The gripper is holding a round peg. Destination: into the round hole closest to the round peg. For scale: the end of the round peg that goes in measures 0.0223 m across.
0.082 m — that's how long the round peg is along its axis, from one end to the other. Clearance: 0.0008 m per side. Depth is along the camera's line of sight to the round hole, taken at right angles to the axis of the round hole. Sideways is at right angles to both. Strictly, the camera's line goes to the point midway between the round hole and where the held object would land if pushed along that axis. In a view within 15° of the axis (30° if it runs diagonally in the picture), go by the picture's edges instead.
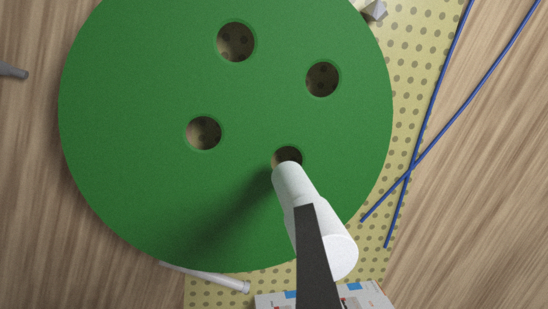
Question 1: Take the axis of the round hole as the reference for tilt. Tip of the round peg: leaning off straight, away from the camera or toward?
Toward

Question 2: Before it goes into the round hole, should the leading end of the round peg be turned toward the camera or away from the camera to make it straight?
away

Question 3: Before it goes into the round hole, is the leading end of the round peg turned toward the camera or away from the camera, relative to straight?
toward

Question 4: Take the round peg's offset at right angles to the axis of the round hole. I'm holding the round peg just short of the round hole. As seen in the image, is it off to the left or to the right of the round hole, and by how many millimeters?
To the left, 5 mm
